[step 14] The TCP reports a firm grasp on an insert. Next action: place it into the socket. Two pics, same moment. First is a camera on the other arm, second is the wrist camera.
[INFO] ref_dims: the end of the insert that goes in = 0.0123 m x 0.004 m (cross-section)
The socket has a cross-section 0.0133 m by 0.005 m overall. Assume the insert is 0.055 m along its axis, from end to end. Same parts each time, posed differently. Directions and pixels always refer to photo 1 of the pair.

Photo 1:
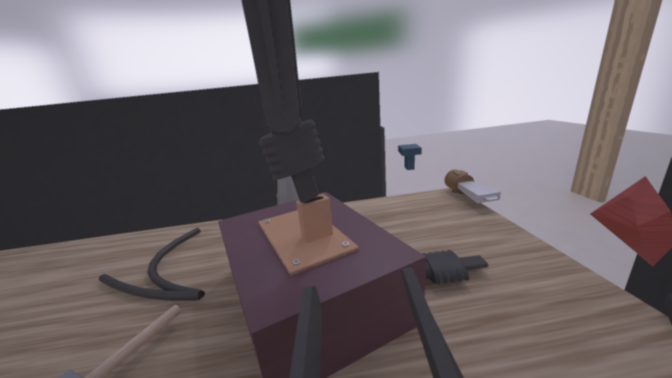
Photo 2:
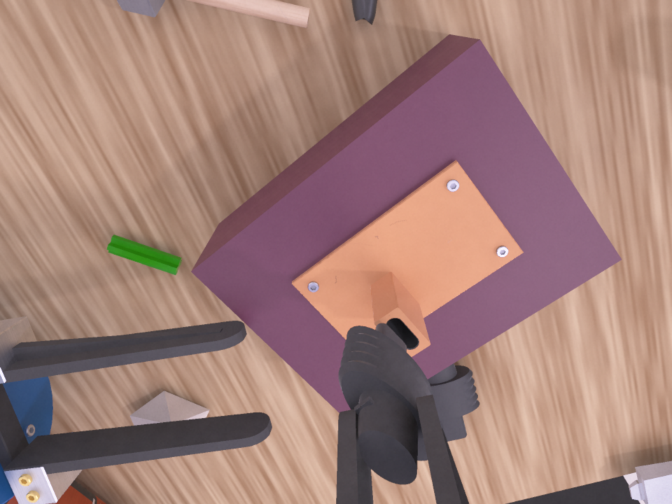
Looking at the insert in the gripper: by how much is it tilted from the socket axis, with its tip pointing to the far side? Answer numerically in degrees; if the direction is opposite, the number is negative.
3.4

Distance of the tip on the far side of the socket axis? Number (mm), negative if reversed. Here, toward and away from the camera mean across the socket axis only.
-3.5

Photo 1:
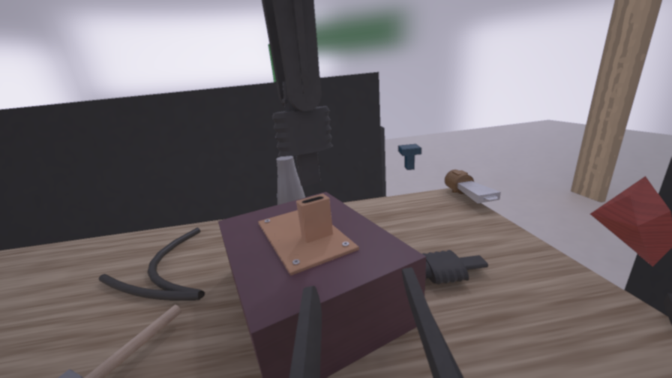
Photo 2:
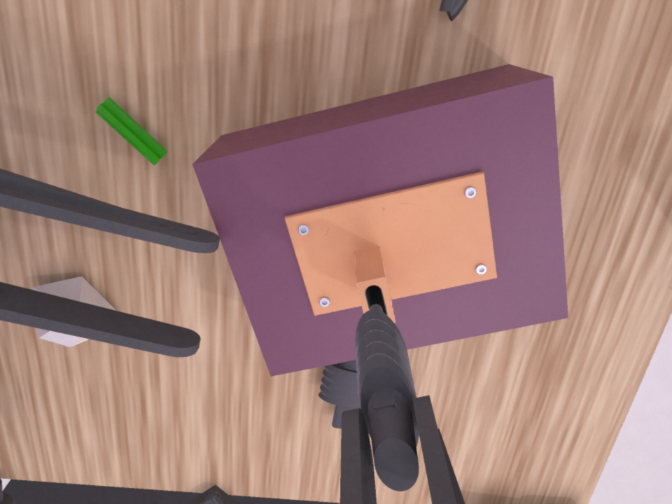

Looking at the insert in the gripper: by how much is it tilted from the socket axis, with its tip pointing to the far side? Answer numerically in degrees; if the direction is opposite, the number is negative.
0.0

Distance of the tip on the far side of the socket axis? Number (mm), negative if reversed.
0.0

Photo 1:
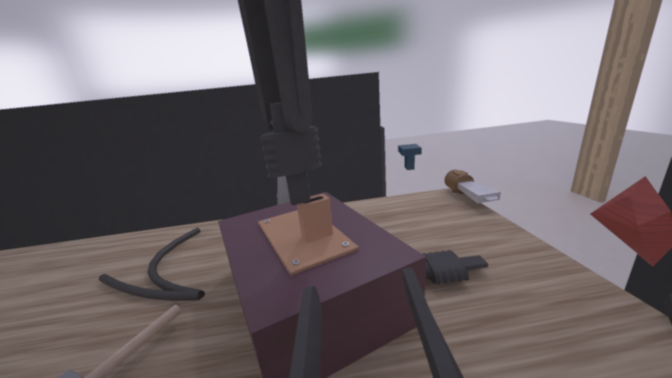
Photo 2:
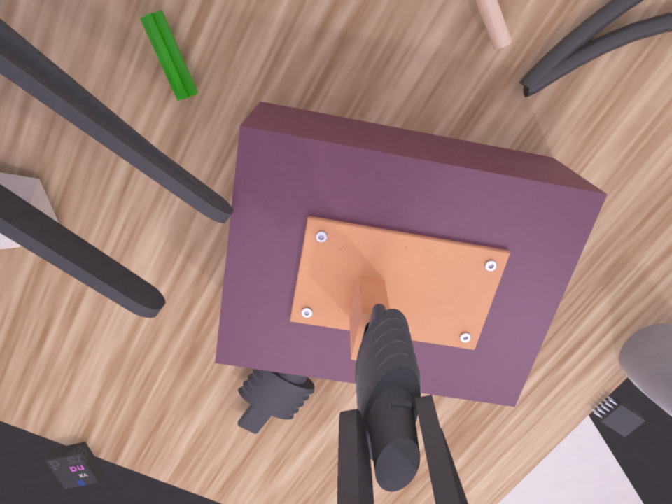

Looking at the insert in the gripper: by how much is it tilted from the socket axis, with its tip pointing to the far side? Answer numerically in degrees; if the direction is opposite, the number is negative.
-0.2

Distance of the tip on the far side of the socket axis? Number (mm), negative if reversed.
-2.5

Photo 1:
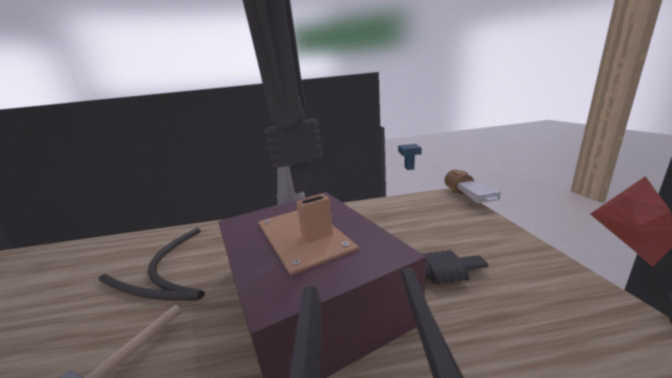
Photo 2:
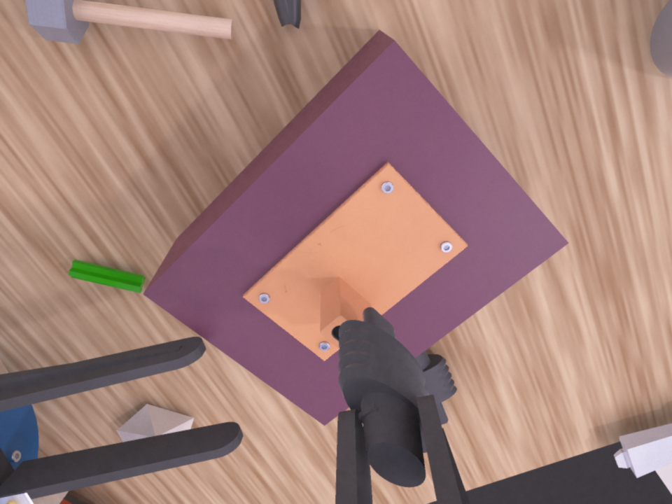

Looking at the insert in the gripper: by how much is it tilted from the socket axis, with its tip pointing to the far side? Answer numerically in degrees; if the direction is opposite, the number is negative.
0.5

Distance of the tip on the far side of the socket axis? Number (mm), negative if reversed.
11.7

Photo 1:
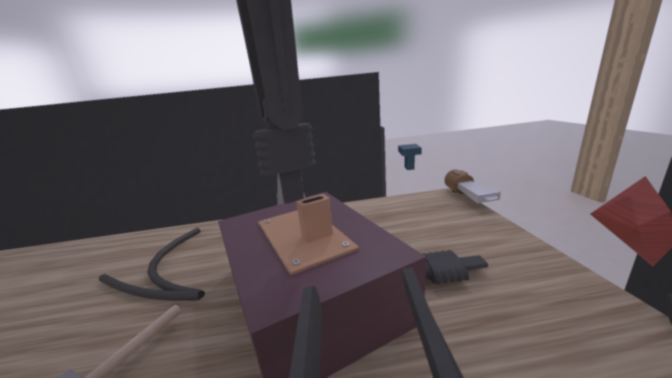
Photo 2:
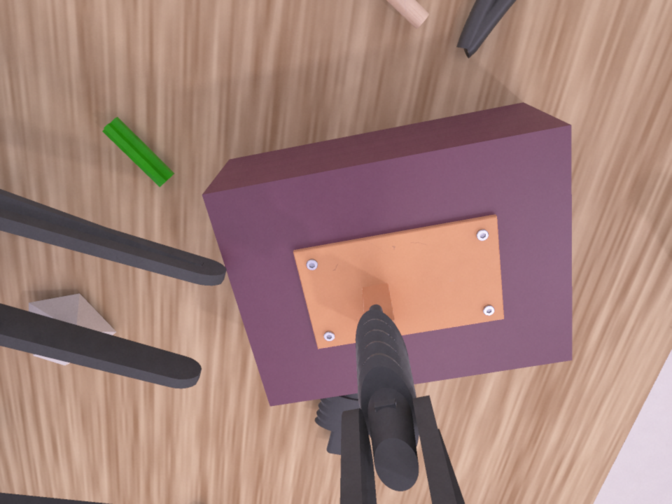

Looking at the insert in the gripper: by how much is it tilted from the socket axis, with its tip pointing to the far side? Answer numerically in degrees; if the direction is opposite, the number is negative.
0.0

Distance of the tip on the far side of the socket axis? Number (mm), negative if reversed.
-3.8
